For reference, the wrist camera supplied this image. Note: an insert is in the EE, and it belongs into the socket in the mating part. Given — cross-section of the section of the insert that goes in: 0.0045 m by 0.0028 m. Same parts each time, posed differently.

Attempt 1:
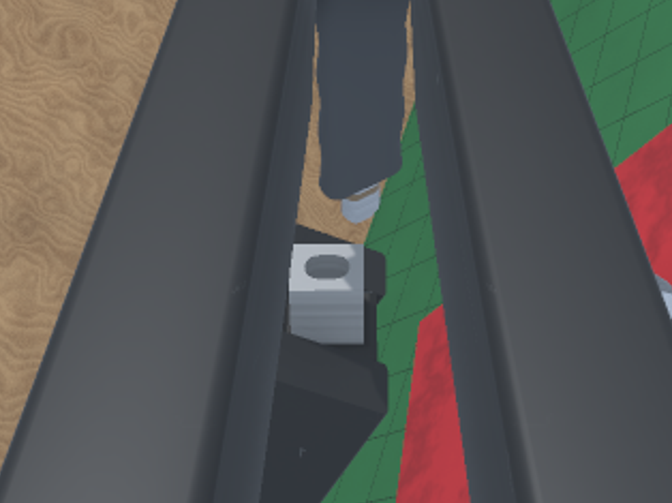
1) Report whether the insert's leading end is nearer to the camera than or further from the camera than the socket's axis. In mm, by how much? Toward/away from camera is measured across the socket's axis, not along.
5.5 mm further

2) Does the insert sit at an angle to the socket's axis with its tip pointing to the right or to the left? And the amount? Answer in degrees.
0°

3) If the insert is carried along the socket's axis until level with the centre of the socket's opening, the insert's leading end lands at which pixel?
(360, 229)

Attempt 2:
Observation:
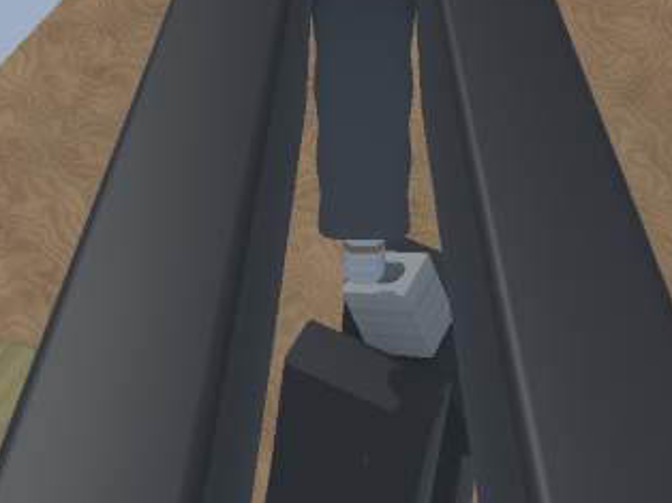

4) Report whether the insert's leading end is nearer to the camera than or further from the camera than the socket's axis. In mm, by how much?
2.6 mm nearer

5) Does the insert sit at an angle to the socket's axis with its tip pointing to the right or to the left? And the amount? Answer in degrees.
16° left

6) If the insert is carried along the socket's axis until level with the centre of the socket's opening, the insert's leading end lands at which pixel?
(371, 294)

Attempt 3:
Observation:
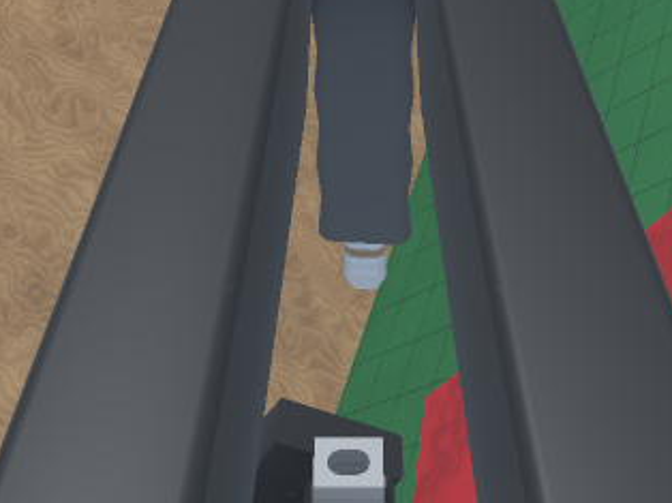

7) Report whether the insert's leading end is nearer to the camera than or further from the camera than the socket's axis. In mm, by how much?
2.1 mm further

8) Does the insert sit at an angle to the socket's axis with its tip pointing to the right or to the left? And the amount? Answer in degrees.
0°

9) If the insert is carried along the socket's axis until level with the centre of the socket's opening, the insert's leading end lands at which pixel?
(365, 446)

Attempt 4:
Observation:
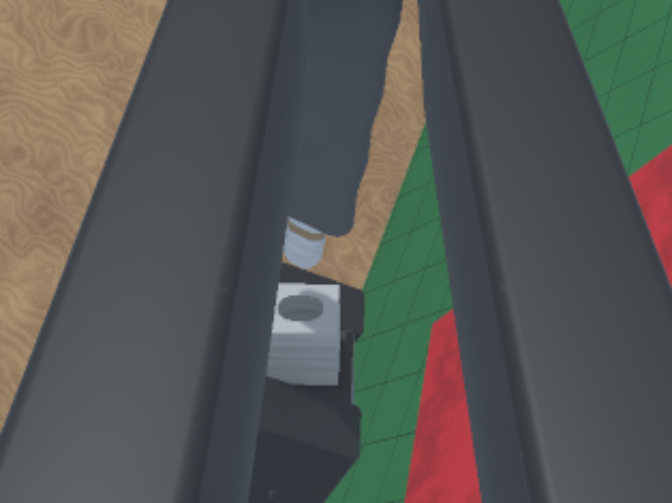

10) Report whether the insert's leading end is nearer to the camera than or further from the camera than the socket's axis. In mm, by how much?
2.7 mm further

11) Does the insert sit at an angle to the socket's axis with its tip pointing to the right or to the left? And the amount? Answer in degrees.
9° left

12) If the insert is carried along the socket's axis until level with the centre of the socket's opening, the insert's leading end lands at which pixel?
(301, 288)

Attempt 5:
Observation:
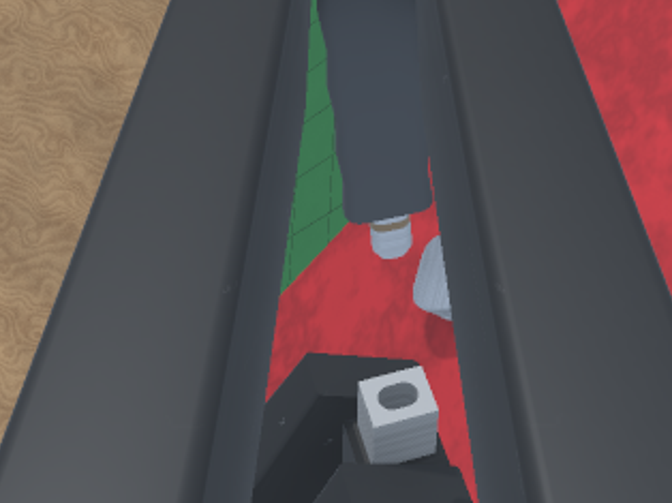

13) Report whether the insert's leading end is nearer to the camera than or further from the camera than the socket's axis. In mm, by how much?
0.2 mm further

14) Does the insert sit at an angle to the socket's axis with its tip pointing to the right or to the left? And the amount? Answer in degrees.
5° right

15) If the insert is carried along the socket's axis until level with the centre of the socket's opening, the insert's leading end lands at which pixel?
(387, 394)

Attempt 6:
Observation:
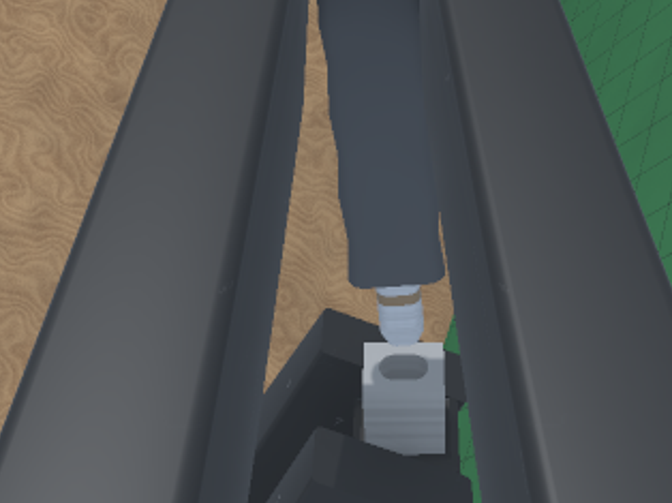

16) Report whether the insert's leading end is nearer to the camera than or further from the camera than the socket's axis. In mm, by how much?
1.1 mm further

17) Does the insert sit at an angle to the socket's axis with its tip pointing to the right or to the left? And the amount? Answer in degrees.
3° right

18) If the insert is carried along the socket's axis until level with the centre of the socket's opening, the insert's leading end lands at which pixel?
(403, 358)

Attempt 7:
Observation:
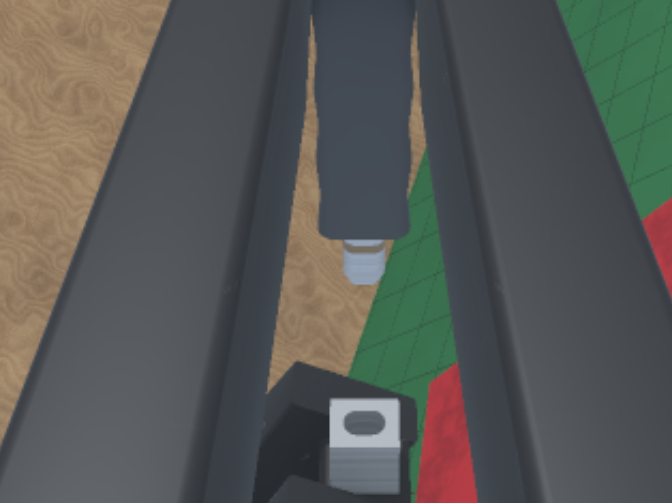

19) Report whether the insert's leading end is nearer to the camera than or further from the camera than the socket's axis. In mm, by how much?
0.0 mm

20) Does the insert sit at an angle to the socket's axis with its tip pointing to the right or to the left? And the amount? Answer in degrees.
0°

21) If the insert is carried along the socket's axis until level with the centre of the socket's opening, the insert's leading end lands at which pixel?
(364, 422)

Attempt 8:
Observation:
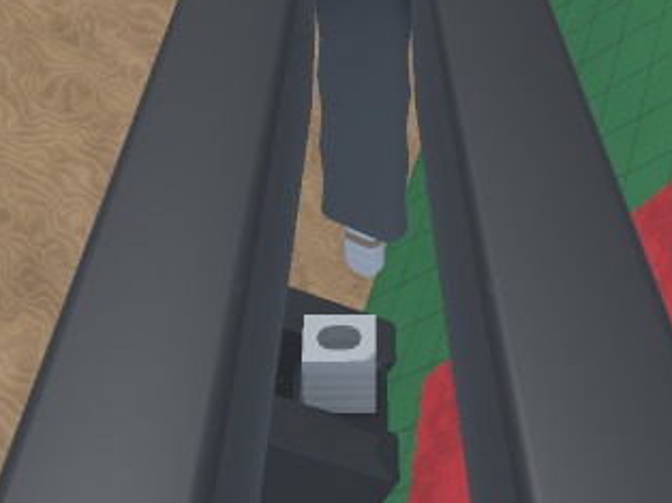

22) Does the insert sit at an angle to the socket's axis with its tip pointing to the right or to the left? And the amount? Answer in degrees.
0°

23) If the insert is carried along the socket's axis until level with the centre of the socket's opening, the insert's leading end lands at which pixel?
(364, 337)
